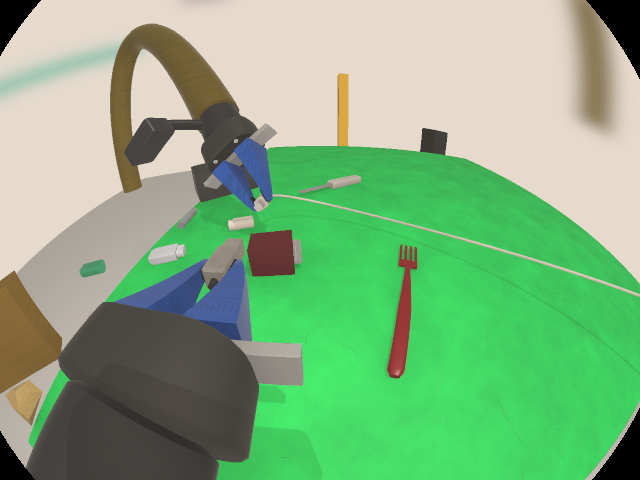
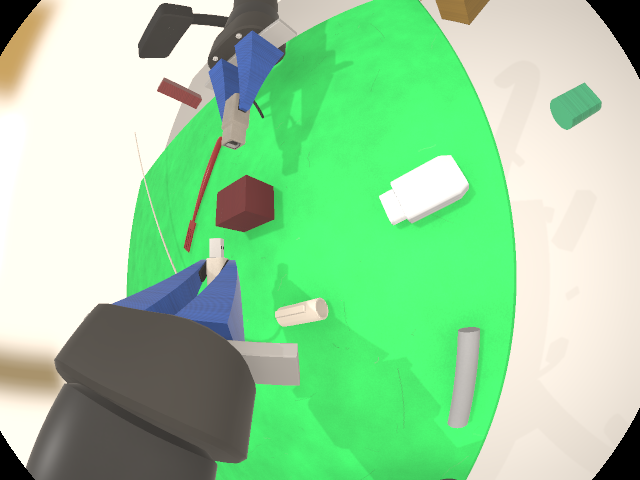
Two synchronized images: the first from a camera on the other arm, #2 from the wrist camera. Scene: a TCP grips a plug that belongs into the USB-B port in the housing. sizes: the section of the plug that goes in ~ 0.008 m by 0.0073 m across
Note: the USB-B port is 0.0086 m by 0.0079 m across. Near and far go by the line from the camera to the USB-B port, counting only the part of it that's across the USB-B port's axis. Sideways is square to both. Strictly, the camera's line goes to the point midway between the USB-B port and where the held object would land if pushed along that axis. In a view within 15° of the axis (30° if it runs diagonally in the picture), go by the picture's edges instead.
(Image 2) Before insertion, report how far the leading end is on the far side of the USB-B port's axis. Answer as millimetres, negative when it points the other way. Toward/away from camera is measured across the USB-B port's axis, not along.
-1.8

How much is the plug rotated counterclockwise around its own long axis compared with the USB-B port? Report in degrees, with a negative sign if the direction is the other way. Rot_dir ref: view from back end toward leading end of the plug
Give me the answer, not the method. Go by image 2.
-38

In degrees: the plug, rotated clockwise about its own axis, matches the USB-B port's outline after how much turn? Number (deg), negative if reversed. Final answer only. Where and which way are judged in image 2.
-38
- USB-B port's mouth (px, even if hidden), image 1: [235, 246]
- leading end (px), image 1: [258, 207]
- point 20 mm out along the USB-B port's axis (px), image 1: [243, 234]
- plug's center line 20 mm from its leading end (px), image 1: [262, 201]
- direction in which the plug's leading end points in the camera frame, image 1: [0.00, 0.45, -0.89]
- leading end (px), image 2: [217, 238]
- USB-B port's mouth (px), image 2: [233, 144]
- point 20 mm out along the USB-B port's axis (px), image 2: [231, 169]
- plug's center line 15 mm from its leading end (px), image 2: [217, 262]
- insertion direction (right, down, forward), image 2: [-0.05, -1.00, 0.08]
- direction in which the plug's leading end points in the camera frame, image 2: [-0.05, -1.00, 0.08]
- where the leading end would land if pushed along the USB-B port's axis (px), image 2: [222, 142]
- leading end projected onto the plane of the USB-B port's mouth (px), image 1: [237, 236]
